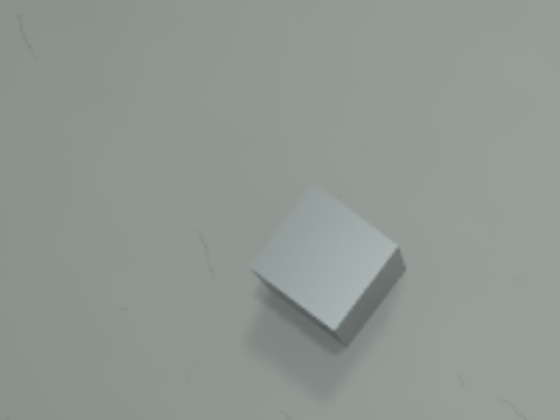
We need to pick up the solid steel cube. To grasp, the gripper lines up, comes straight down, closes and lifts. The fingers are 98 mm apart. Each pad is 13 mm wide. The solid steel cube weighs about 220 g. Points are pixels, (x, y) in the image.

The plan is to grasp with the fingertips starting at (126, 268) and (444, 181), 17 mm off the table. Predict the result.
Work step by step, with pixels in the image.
Way in: clear.
The fingers overlap it by 14 mm from their tips.
They meet a corner or a slope.
That's too steep for friction to hold.
Answer: It slips out as the fingers close.
